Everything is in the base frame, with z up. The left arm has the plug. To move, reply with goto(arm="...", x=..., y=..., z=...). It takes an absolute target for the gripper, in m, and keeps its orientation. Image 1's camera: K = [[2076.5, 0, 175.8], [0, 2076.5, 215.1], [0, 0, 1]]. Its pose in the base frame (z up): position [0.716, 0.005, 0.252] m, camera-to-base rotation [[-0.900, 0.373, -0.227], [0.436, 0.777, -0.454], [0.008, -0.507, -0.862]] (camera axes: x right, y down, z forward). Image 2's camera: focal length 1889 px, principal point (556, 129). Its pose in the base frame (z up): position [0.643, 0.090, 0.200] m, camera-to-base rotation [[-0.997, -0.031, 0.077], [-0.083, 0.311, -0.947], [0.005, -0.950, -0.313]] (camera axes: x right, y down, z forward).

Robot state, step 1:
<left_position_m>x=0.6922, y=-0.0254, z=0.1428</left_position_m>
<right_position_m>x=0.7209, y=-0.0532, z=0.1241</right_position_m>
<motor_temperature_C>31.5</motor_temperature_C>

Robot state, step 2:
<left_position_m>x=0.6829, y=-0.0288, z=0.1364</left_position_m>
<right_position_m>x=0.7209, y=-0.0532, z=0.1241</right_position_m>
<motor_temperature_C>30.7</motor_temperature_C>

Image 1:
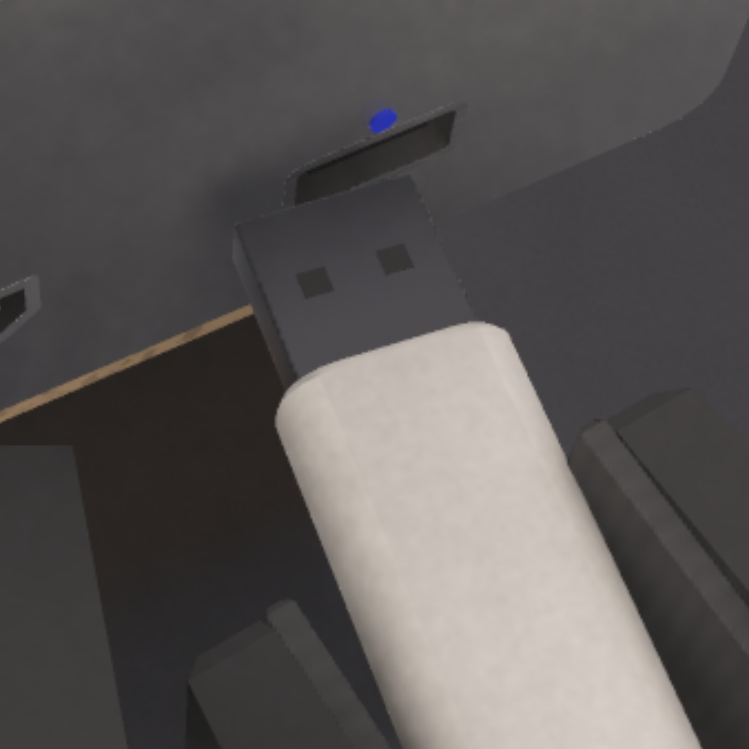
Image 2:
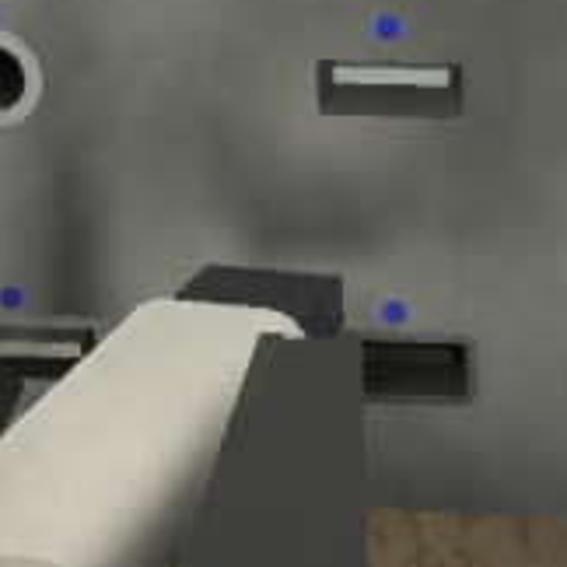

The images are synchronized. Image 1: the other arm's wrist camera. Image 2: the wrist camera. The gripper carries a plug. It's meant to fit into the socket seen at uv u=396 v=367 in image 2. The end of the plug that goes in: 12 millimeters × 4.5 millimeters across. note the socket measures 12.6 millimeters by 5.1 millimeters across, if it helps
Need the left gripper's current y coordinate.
-0.0288

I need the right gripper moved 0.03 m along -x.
goto(arm="right", x=0.6909, y=-0.0532, z=0.1241)

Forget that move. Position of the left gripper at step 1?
x=0.6922, y=-0.0254, z=0.1428

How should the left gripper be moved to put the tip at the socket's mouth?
goto(arm="left", x=0.6741, y=-0.0358, z=0.1268)
